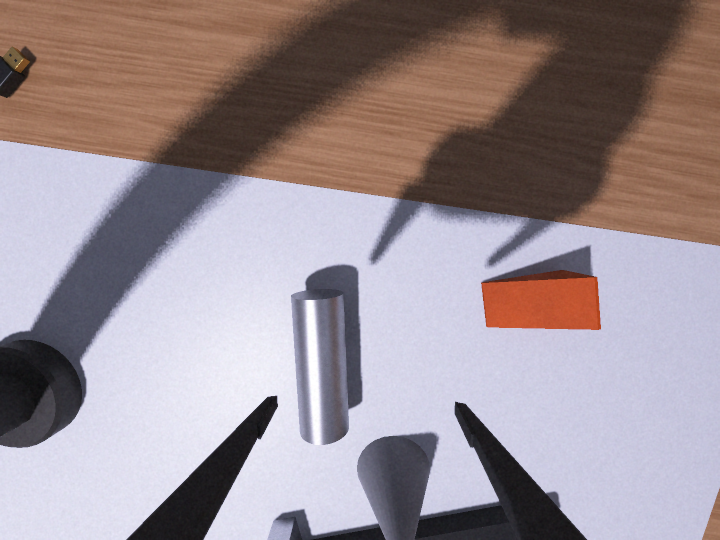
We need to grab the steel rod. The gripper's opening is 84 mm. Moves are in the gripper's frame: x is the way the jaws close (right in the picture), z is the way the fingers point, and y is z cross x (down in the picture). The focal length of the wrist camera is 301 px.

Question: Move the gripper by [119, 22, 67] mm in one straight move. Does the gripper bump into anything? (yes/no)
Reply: no

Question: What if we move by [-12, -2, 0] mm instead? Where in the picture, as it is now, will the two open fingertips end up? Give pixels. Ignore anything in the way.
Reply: [252, 396] and [428, 402]

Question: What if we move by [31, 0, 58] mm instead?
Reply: [350, 353] and [477, 357]

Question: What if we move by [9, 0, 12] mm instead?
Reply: [302, 388] and [465, 394]

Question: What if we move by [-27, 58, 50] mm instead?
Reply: [261, 438] and [386, 443]
